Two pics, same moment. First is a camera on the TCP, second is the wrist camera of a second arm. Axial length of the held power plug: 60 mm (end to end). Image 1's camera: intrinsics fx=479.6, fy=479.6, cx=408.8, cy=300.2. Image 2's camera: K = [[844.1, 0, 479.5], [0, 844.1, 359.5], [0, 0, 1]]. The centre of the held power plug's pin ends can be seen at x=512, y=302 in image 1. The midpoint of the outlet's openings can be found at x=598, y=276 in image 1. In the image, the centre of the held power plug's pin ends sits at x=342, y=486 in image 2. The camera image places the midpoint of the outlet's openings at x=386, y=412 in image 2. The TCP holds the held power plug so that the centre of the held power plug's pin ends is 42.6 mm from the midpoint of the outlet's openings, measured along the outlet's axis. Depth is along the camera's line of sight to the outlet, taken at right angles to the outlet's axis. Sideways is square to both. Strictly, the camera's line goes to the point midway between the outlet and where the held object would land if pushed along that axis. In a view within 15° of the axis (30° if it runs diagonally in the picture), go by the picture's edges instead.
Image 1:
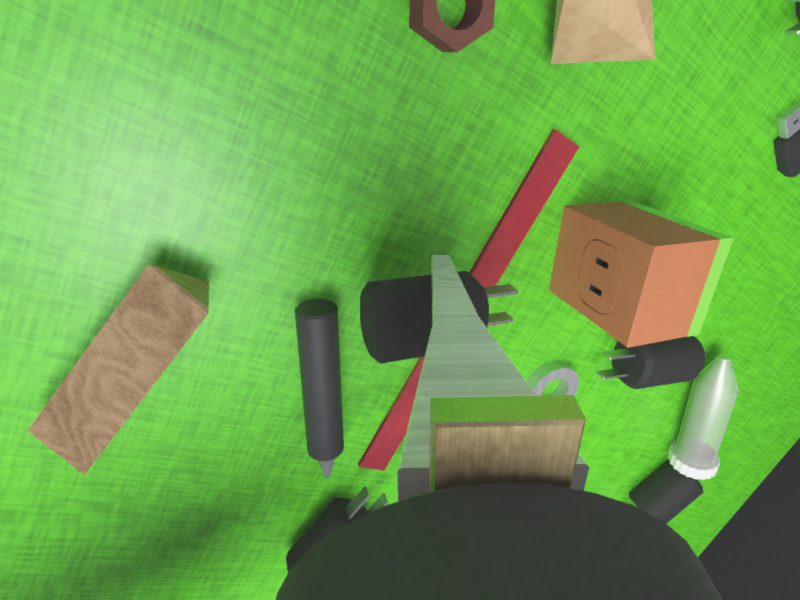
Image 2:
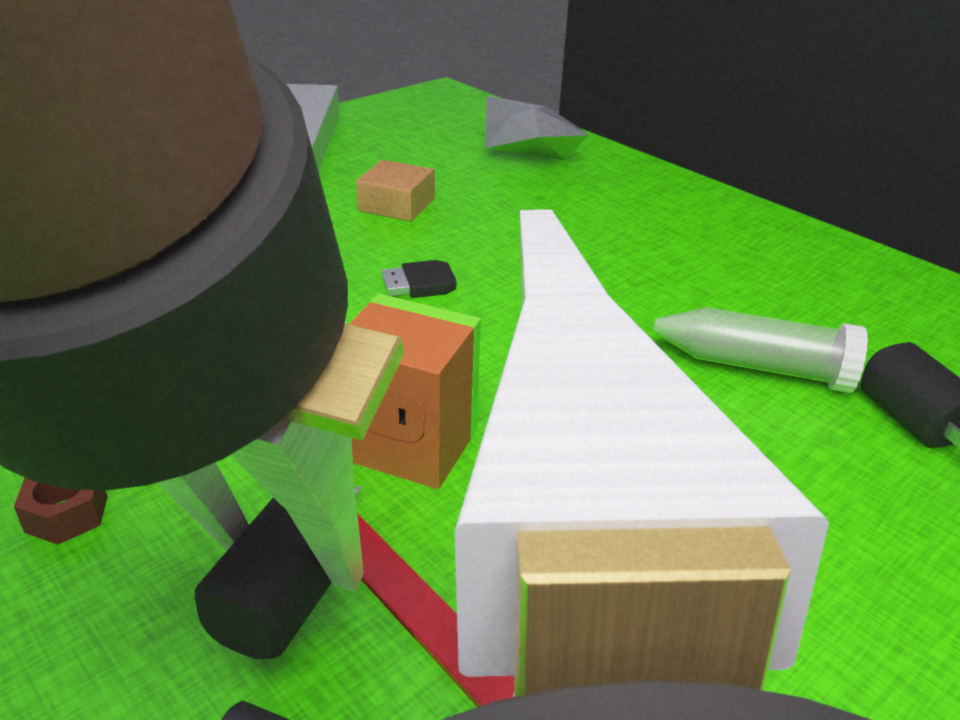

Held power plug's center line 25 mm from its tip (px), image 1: x=455, y=310
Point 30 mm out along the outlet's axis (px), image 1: x=538, y=284
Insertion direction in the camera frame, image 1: [0.94, -0.12, 0.31]
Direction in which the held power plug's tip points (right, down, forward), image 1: [0.94, -0.12, 0.32]
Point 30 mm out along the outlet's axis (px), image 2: x=346, y=462
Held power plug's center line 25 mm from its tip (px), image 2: x=302, y=539
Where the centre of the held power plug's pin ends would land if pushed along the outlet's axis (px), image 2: x=400, y=412
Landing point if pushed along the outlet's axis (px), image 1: x=599, y=290
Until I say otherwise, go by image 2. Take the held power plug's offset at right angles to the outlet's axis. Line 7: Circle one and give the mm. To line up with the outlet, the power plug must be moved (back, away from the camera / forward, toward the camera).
Back, away from the camera, 5 mm
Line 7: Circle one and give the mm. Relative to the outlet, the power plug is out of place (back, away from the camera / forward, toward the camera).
Forward, toward the camera, 5 mm
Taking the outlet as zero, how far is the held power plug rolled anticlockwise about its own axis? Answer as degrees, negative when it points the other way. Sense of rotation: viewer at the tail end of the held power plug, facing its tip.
-1.1
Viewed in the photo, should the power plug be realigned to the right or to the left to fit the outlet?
Left
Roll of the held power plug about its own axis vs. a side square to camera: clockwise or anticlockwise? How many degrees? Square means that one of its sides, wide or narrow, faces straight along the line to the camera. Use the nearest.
28.5° anticlockwise
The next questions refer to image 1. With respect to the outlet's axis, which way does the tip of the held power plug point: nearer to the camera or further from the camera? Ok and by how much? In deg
0.2° further
